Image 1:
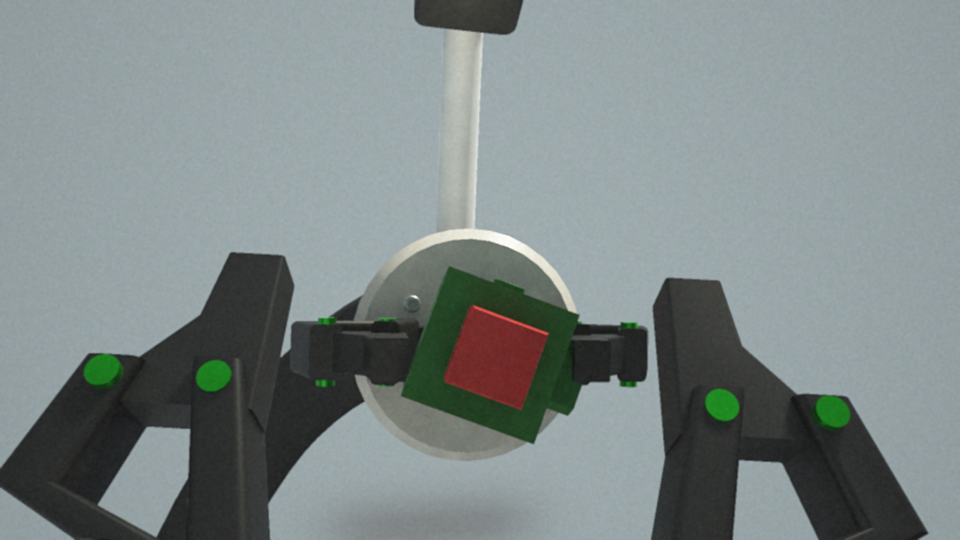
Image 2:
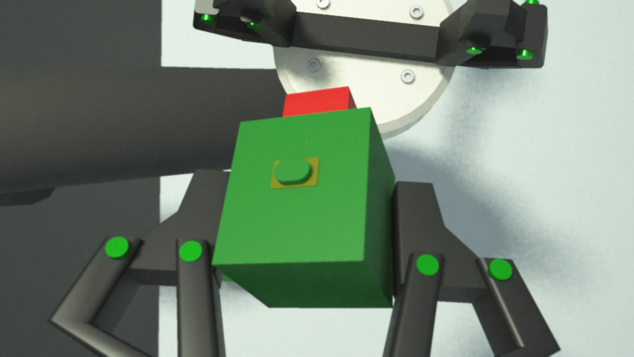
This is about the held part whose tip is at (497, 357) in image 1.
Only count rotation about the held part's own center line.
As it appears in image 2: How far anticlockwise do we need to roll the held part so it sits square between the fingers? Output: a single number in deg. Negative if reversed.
-19
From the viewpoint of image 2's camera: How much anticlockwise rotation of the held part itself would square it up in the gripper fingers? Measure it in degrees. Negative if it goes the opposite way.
-19
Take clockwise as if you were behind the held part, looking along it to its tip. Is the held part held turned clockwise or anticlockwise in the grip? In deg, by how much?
anticlockwise, 19°
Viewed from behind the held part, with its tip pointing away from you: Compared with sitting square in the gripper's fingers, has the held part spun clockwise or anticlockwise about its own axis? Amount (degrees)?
anticlockwise, 19°
